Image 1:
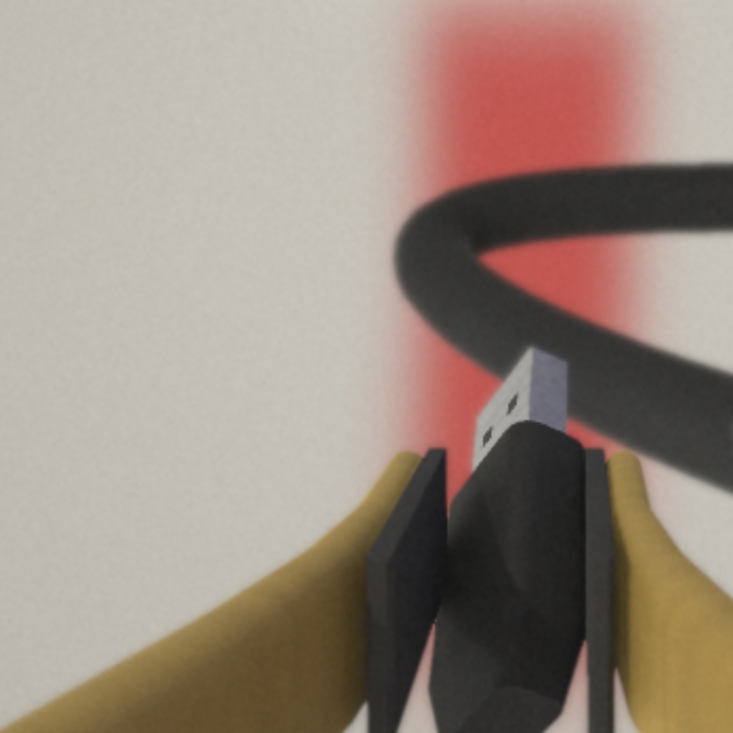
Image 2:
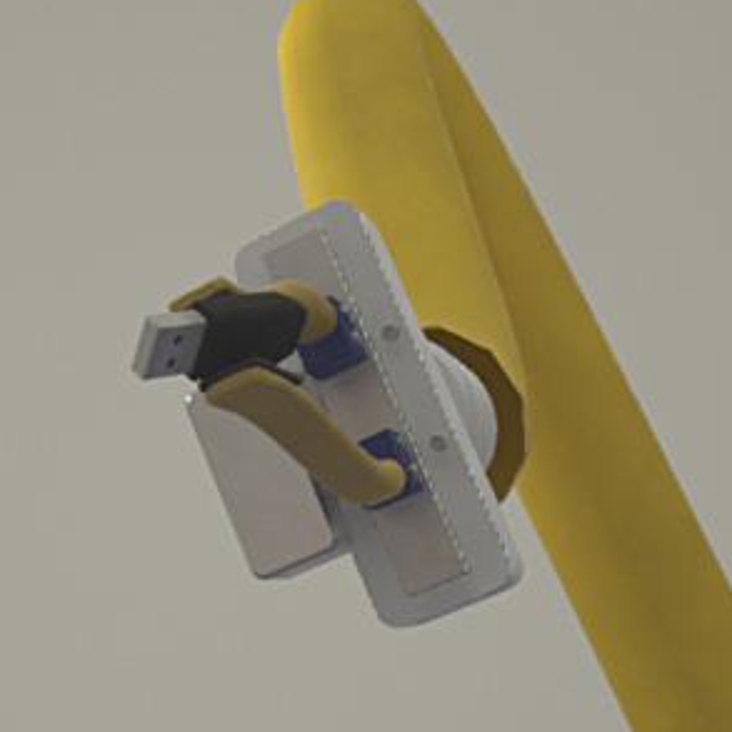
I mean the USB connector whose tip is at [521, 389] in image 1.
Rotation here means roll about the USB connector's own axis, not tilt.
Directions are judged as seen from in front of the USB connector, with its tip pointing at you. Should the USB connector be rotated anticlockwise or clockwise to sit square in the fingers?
clockwise
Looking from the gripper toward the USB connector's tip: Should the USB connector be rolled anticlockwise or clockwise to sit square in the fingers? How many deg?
anticlockwise, 31°
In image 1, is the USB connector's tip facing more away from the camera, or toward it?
away
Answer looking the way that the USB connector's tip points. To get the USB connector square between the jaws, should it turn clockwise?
no
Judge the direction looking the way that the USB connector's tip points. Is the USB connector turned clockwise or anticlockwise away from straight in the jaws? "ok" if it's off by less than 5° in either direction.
clockwise
